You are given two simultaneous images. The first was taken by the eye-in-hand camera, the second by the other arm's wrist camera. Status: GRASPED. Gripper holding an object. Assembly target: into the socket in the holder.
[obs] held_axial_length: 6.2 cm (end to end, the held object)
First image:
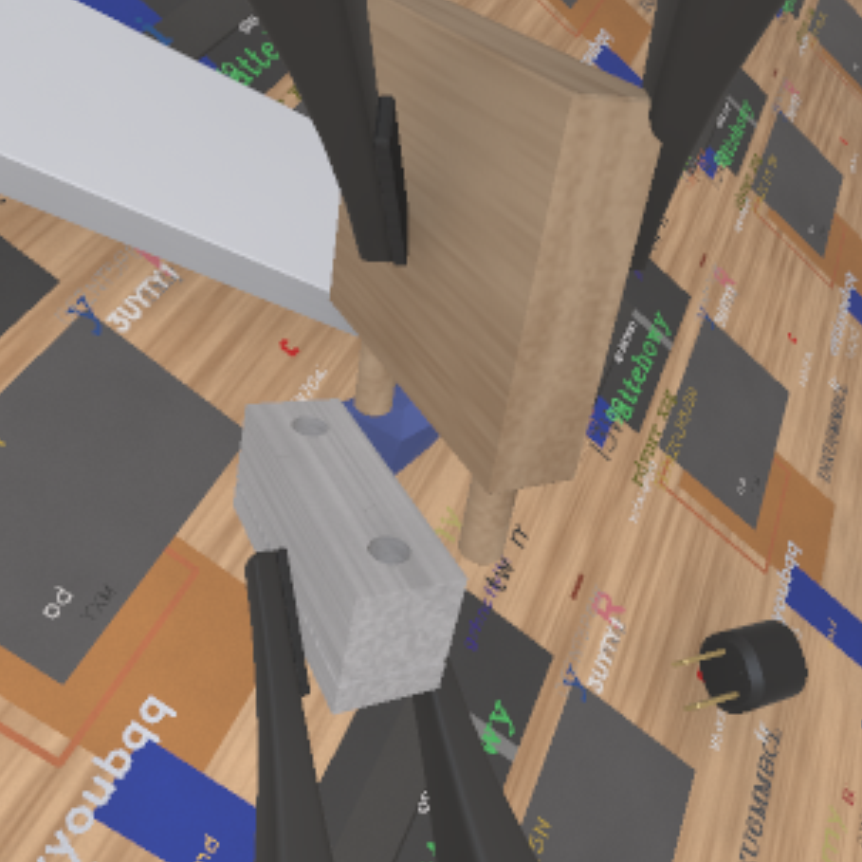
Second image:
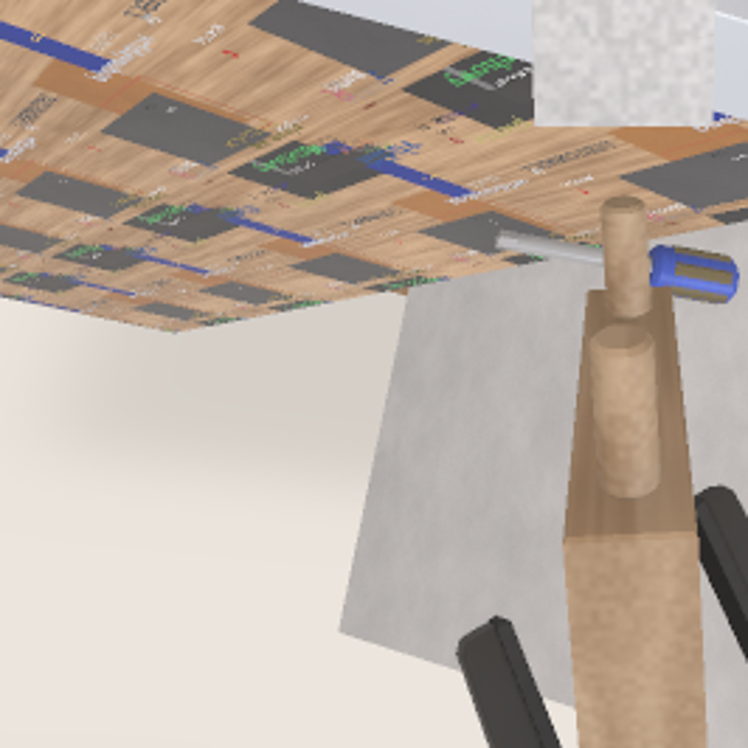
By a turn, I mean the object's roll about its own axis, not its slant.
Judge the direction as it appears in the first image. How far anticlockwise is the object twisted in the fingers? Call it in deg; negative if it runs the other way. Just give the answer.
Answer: +30
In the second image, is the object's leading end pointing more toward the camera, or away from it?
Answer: toward
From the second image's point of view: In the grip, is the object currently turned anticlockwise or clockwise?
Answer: clockwise
